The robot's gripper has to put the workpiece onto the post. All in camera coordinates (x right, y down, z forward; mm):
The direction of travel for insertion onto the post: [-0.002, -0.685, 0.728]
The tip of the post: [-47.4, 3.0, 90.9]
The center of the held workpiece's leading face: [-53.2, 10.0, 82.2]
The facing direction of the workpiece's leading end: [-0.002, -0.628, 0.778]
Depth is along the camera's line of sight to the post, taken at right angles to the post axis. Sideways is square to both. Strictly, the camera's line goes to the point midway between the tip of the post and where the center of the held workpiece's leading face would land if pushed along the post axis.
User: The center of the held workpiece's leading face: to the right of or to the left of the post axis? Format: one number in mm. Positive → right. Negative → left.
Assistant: -5.1

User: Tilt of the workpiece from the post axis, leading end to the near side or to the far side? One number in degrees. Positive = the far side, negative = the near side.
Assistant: 3

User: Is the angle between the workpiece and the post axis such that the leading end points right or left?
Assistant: Right
